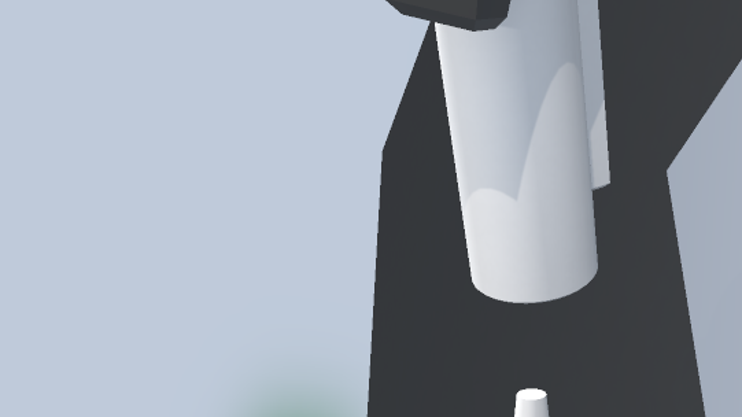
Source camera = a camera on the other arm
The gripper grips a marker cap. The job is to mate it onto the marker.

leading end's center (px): (534,271)
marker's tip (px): (531,394)
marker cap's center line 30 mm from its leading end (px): (507,24)
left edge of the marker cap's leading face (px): (472,277)
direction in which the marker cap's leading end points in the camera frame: [0.10, 0.86, 0.50]
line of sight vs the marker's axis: 68°
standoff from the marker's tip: 13 mm
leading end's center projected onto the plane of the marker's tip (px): (535,374)
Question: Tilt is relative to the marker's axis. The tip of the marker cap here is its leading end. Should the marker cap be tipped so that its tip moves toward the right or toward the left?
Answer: Its tip should move toward the left.
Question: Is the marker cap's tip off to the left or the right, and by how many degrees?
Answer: The right, 5°
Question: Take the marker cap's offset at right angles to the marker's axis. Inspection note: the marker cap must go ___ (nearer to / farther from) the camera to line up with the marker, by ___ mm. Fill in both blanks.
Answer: Nearer to, 6 mm
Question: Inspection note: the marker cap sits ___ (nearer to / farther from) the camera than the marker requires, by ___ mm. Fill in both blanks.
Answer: Farther from, 6 mm
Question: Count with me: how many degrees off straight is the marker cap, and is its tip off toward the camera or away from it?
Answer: 14 degrees, away from the camera.
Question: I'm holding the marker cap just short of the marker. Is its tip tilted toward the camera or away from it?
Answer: Away from the camera.
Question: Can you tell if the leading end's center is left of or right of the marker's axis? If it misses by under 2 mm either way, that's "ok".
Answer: ok
